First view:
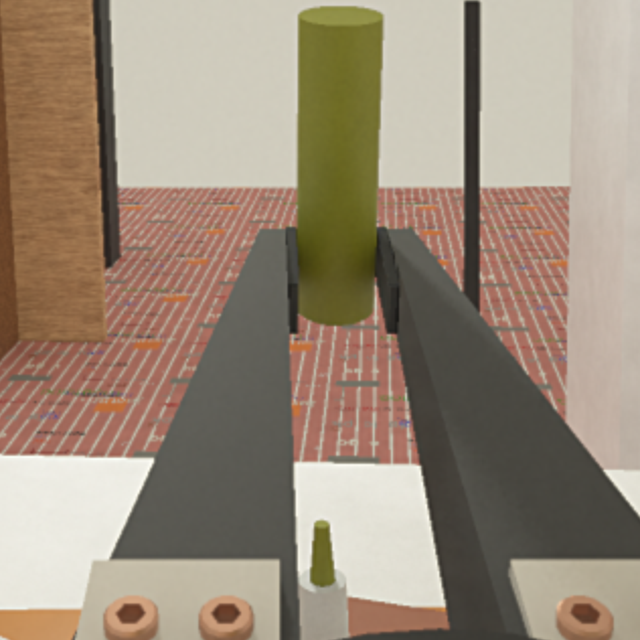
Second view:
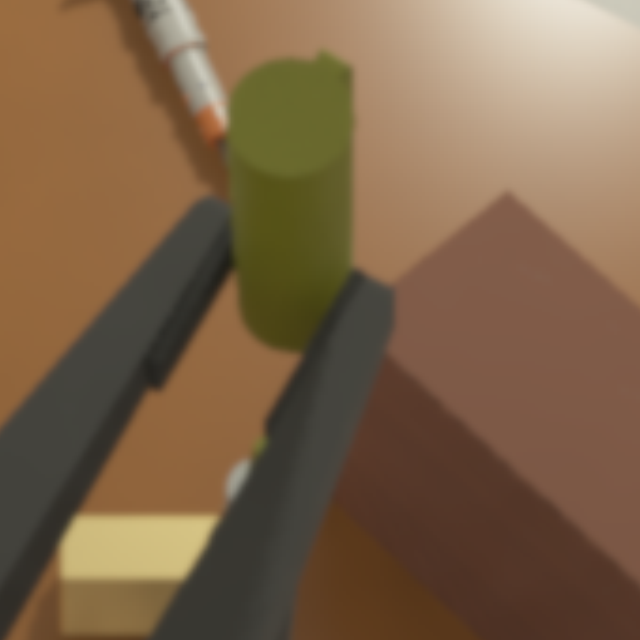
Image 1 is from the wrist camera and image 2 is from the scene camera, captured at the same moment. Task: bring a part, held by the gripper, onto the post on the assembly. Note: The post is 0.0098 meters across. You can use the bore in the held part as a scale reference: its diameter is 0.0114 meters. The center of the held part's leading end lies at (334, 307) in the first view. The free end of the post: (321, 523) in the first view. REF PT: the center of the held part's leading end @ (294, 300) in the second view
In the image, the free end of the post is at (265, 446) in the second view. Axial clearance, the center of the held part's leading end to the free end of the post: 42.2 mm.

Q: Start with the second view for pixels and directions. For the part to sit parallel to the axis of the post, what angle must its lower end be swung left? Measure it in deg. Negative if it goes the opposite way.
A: 3.0

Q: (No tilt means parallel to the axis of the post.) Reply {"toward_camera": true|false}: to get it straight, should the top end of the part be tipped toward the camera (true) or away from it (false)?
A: {"toward_camera": false}

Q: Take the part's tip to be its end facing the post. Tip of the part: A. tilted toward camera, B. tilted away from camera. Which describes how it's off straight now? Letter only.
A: B

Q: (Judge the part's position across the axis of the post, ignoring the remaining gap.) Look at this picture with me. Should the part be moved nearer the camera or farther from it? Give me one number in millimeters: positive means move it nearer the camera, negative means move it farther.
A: -3 mm

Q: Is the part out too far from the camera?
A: No
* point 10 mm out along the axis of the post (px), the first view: (320, 472)
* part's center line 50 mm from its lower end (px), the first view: (340, 33)
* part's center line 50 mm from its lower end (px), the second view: (290, 128)
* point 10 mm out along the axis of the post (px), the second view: (269, 408)
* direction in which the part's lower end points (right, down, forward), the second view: [0.05, 0.27, 0.96]
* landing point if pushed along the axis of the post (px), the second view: (275, 470)
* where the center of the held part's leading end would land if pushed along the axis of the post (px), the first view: (338, 530)
